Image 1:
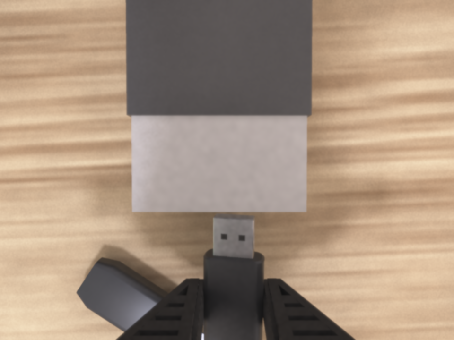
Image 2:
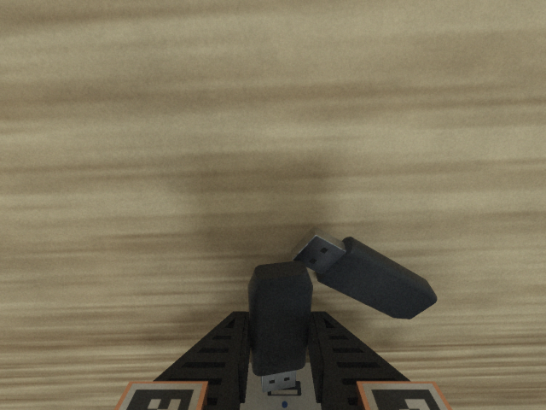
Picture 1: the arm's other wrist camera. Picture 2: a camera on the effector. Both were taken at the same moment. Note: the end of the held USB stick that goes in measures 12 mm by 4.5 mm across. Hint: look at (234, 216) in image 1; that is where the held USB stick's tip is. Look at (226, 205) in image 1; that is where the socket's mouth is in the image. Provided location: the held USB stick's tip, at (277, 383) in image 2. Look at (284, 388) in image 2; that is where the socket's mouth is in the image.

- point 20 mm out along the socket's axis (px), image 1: (226, 272)
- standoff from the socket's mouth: 0.3 cm
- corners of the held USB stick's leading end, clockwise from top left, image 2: (260, 380), (292, 374), (295, 386), (262, 393)
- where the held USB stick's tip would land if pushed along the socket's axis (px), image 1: (234, 205)

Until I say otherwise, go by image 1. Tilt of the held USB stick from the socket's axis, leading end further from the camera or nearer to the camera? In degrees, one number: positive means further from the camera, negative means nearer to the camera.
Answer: -6
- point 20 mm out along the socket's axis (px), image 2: (285, 359)
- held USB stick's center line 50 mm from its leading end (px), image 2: (280, 277)

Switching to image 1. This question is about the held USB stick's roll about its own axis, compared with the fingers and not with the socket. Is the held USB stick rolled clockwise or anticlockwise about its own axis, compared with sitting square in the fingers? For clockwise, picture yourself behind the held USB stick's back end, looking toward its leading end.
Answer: anticlockwise
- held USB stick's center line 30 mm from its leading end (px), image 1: (233, 309)

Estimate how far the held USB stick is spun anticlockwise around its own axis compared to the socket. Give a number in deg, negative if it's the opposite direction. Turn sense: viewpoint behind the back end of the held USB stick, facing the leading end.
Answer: 10
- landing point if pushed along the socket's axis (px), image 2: (277, 387)

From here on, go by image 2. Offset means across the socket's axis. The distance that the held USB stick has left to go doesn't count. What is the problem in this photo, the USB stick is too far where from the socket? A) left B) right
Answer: A

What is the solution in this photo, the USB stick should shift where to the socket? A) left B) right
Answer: B
